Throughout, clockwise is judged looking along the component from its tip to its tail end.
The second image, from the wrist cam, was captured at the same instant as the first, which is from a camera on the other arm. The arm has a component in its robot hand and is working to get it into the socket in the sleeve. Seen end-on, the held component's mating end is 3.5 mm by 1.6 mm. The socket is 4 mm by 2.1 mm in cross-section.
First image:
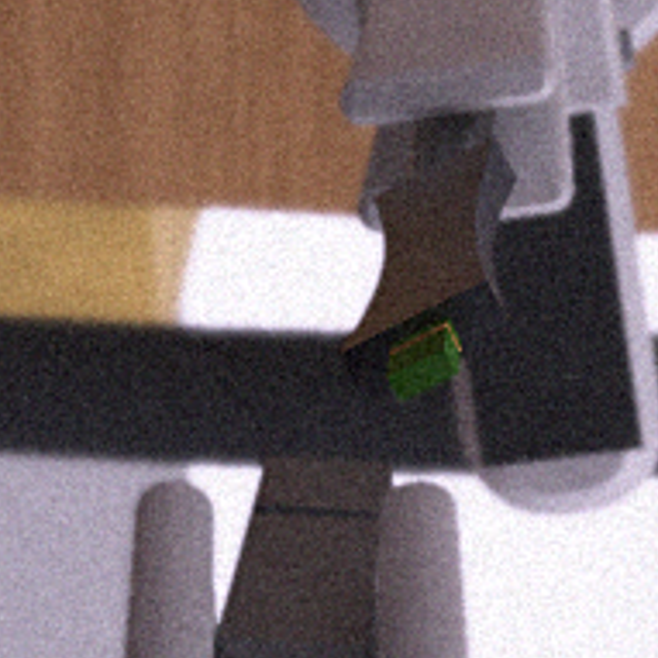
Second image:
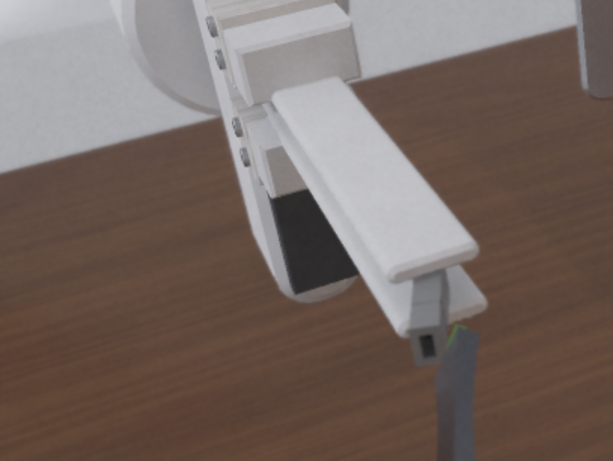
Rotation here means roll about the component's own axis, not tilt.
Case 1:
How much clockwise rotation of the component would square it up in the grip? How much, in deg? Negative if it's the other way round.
19
